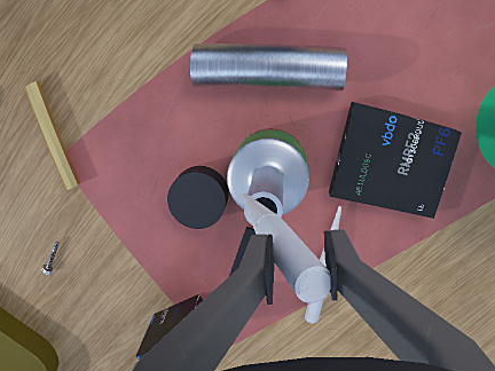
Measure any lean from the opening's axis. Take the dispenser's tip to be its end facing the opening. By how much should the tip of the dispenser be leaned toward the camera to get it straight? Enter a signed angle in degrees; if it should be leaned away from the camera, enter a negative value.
6.7°
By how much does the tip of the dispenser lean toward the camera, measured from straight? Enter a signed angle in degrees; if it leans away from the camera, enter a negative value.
-6.7°
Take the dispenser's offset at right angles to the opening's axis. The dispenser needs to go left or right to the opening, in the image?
Right
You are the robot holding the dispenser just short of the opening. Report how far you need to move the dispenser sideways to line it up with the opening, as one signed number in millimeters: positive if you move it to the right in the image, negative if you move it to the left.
+11 mm
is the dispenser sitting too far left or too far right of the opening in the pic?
too far left
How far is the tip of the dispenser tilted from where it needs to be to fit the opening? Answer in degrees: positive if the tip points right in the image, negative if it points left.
-15.5°
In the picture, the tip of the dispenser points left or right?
left
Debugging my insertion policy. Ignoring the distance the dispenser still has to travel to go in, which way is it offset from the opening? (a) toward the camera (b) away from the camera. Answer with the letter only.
a
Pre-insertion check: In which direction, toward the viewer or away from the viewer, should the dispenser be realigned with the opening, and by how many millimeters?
Away from the viewer, 9 mm
